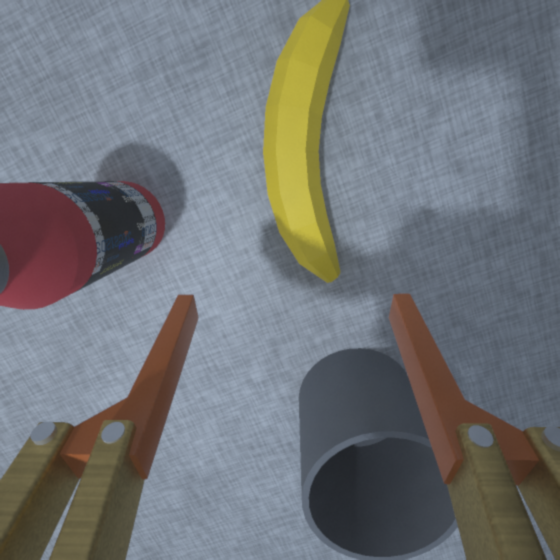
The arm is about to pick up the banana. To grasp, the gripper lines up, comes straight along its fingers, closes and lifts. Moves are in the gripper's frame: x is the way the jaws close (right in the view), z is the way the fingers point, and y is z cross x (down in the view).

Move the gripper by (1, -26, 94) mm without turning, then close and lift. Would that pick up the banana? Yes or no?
No
